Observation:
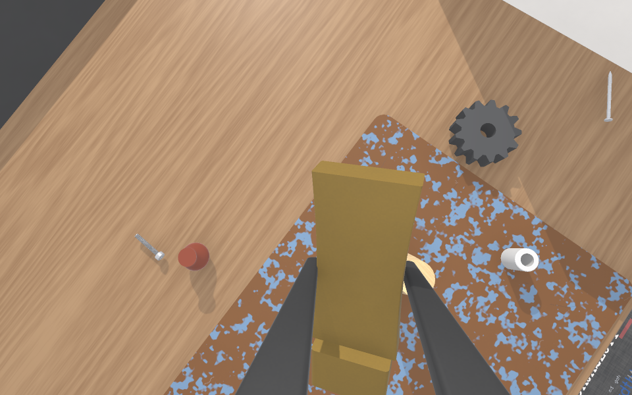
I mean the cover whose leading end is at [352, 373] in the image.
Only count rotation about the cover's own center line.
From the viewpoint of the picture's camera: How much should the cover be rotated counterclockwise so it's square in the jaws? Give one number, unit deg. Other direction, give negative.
16.3

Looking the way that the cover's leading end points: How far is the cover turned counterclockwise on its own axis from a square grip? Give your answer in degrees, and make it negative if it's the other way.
-16.3

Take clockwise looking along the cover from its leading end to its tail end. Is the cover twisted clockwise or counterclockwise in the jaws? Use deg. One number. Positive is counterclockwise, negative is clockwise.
16.3

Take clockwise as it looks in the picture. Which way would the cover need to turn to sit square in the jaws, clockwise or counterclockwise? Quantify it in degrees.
Counterclockwise, 16.3 degrees
